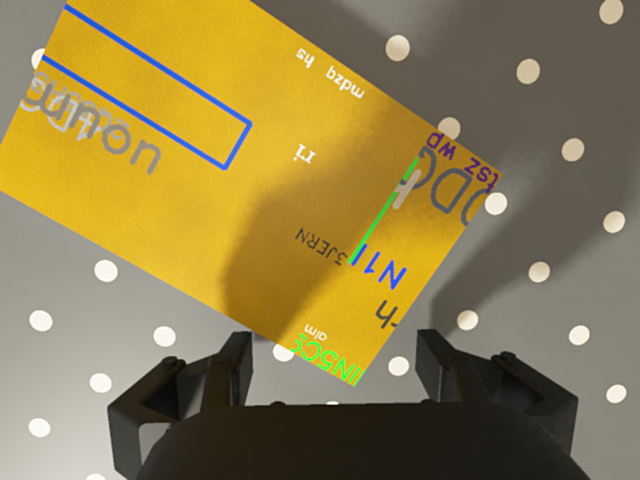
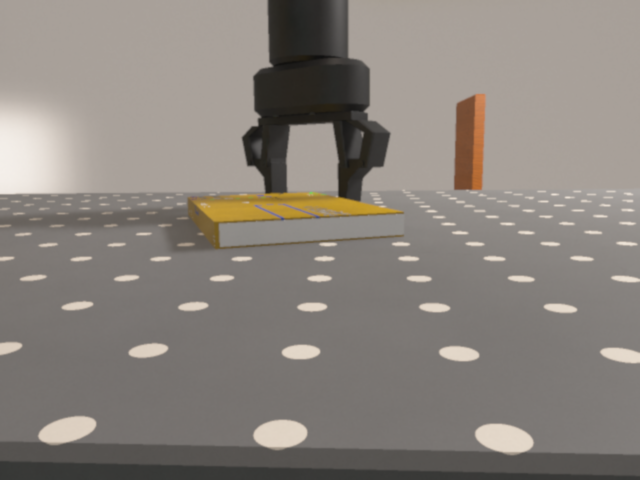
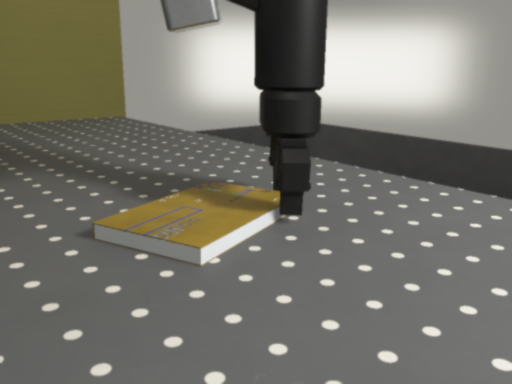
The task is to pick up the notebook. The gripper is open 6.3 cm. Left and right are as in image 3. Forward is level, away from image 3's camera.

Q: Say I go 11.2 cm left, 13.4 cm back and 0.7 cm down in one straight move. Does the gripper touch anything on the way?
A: Yes.
